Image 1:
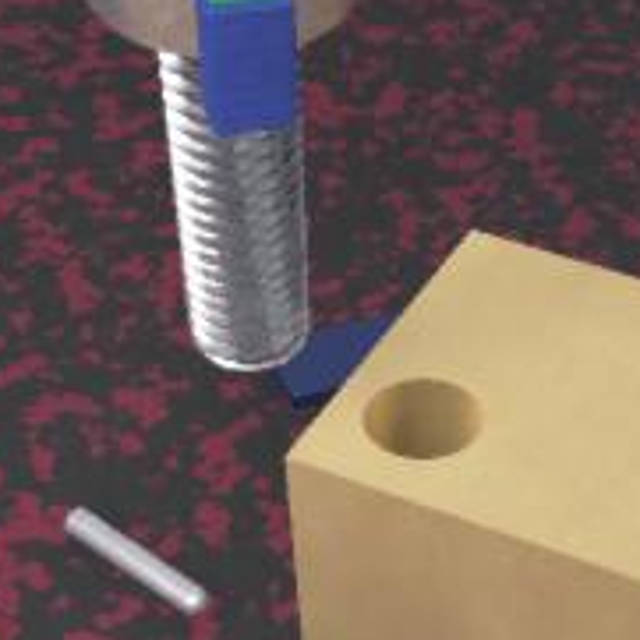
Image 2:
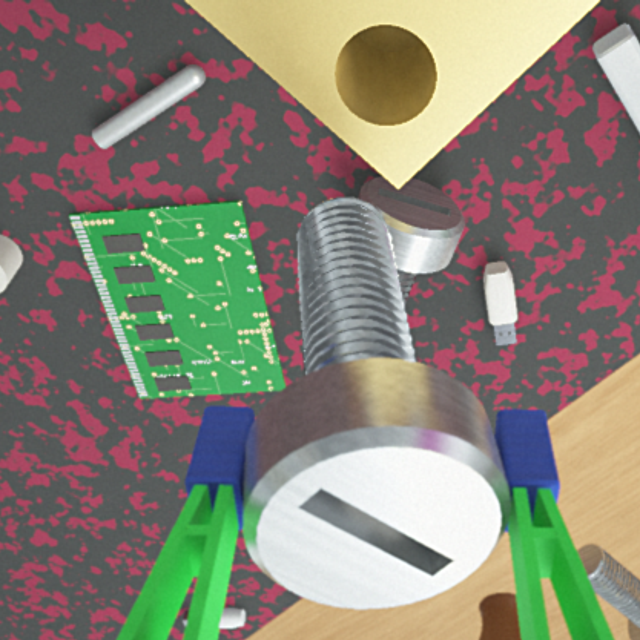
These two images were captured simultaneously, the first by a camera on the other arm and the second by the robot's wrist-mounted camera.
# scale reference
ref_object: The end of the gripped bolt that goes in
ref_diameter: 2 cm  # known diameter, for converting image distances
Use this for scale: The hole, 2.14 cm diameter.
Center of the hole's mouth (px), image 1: x=423, y=418
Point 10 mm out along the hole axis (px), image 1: x=422, y=372
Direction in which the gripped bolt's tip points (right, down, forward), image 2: [-0.12, -0.64, 0.76]
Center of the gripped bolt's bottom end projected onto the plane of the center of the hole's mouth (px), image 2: x=349, y=195
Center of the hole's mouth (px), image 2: x=386, y=77

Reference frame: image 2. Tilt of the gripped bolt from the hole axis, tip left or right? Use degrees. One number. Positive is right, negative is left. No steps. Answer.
-7.7
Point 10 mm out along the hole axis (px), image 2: x=384, y=95
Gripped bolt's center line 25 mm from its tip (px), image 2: x=351, y=303

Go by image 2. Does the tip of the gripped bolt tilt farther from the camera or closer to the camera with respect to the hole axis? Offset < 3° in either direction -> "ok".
ok
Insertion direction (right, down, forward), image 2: [0.02, -0.64, 0.77]
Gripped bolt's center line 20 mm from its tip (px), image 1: x=242, y=237
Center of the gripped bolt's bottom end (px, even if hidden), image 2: x=343, y=236
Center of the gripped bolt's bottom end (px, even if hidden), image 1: x=249, y=331

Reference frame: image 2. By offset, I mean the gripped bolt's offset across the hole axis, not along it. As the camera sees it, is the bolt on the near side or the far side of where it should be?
the far side

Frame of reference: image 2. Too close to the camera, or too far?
Too far.

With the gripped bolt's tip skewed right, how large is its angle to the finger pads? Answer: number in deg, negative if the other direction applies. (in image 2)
-6.6
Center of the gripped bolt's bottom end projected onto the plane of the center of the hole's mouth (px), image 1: x=259, y=417

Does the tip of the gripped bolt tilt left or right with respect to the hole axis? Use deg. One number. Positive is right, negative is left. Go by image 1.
-1.8

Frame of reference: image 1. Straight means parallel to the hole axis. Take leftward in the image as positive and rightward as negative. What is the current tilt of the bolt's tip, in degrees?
1.8°
